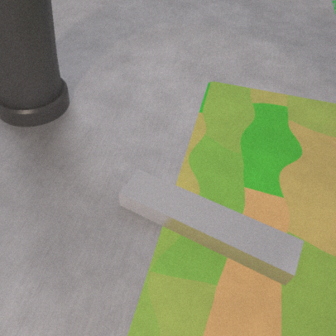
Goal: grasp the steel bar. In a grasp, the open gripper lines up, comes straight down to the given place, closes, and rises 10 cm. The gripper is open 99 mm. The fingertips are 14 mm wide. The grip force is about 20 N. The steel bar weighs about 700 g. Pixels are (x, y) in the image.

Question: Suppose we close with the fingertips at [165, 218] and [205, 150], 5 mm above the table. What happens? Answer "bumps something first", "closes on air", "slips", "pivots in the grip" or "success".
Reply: bumps something first
